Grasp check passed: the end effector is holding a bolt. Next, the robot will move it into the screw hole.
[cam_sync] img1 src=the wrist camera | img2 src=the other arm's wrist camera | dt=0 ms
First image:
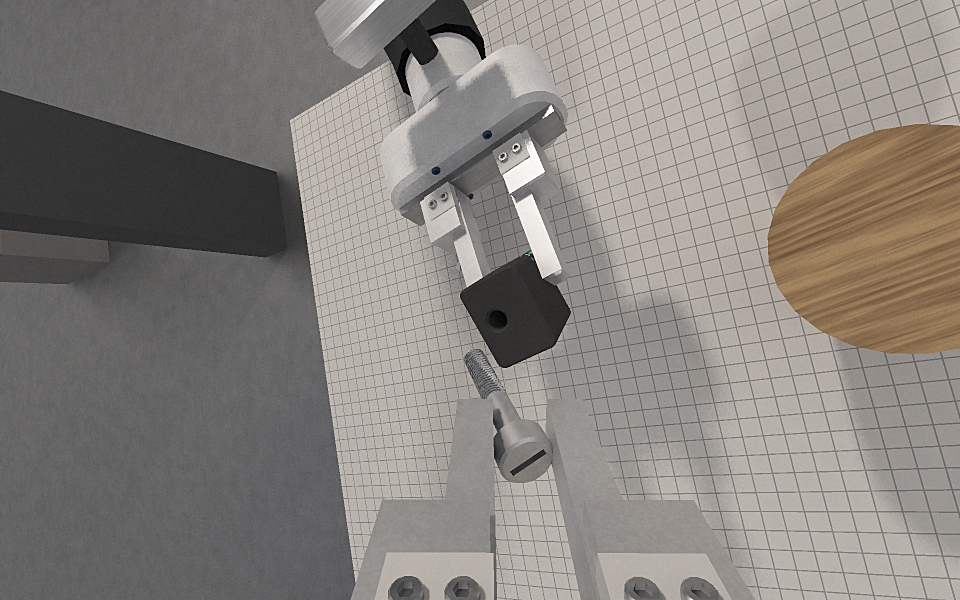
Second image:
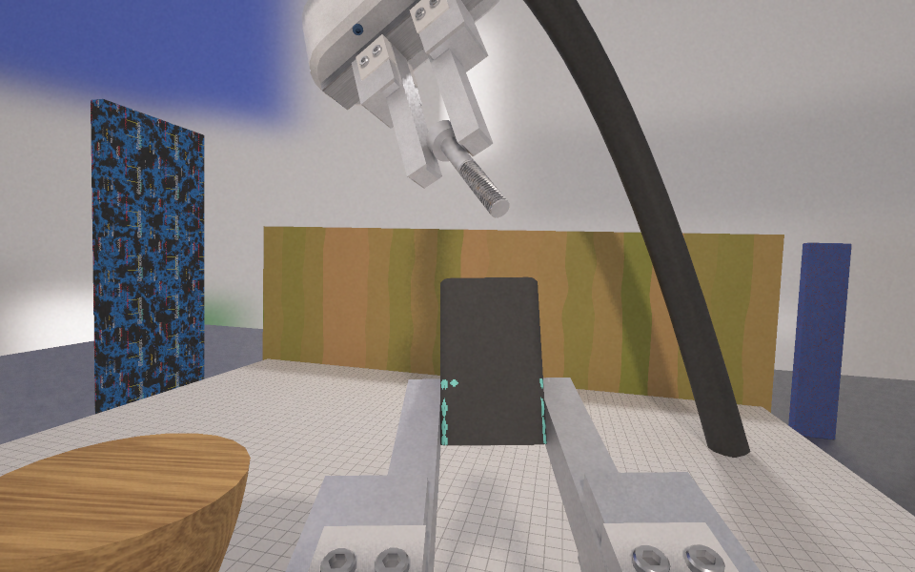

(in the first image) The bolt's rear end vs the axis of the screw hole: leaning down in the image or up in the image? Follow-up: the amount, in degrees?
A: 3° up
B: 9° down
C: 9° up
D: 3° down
B
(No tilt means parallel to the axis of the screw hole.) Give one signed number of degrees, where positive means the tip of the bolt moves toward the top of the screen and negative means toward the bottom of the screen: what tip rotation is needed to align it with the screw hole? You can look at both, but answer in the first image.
-9
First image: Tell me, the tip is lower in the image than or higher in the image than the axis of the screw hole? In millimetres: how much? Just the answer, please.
Lower, 4.6 mm
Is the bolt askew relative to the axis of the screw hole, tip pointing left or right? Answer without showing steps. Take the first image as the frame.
Left
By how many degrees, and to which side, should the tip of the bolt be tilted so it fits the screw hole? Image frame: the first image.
34° to the right
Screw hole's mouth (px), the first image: (496, 320)
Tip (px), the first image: (474, 357)
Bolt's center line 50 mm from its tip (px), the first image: (522, 451)
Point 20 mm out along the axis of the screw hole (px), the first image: (482, 335)
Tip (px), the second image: (500, 209)
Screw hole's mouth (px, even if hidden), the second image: (498, 291)
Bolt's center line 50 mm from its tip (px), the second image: (445, 141)
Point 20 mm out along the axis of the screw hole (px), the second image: (496, 234)
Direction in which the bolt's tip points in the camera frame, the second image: [0.40, 0.68, -0.61]
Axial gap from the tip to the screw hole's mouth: 30.9 mm
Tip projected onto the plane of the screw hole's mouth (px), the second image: (503, 294)
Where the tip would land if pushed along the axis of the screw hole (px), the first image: (498, 331)
